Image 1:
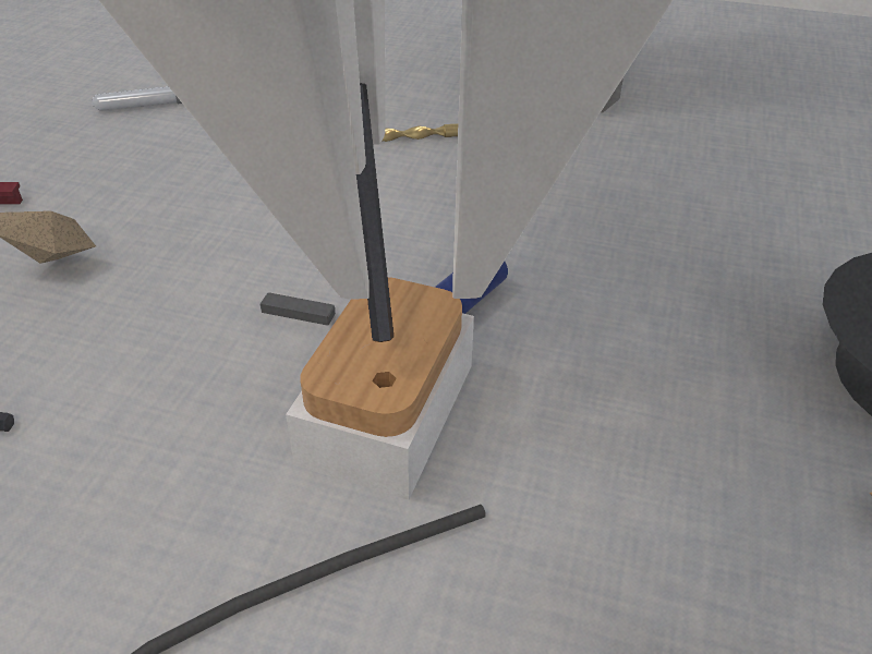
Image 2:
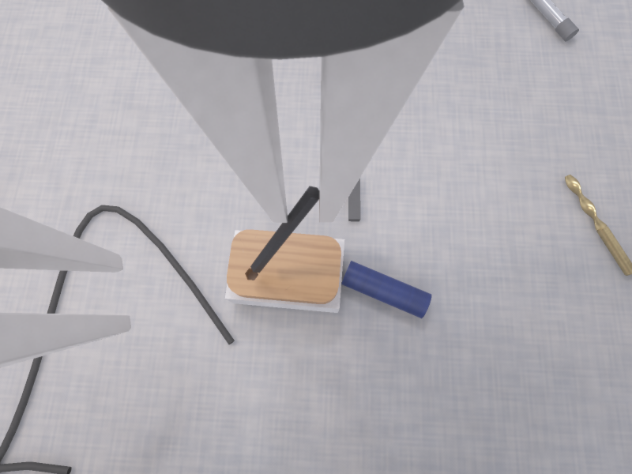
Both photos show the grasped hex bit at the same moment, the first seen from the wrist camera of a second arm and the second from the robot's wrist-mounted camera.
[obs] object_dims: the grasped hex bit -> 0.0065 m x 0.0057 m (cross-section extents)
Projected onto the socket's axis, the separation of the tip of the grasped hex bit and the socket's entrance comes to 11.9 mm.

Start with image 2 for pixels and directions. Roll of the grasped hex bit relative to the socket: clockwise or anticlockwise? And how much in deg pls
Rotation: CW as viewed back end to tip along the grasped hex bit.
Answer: 6 deg anticlockwise
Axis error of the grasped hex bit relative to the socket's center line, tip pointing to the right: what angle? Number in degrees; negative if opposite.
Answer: -25
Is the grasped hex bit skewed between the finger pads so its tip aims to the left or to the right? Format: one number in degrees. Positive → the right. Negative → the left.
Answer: -24
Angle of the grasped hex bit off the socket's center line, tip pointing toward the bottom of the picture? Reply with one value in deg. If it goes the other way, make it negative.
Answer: 12
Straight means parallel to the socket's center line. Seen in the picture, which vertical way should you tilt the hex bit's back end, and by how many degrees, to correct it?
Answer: Down, 12°
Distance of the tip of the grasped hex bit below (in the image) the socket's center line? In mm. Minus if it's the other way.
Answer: -1.2
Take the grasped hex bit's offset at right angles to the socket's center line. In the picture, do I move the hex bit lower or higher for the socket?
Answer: Move it lower in the picture.
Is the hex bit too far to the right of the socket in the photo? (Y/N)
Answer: Y
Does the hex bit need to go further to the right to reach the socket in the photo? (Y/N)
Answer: N
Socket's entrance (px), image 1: (384, 379)
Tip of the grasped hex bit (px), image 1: (383, 339)
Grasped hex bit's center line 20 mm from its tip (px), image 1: (375, 272)
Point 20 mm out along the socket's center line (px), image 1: (382, 328)
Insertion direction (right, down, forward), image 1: [-0.01, 0.75, 0.66]
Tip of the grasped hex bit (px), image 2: (256, 267)
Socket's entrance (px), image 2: (251, 274)
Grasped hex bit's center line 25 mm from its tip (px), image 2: (272, 246)
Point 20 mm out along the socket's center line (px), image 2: (245, 266)
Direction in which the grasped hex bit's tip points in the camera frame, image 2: [-0.41, 0.44, 0.80]
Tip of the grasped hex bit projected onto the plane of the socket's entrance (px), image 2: (259, 272)
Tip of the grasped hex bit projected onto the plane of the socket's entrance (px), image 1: (384, 369)
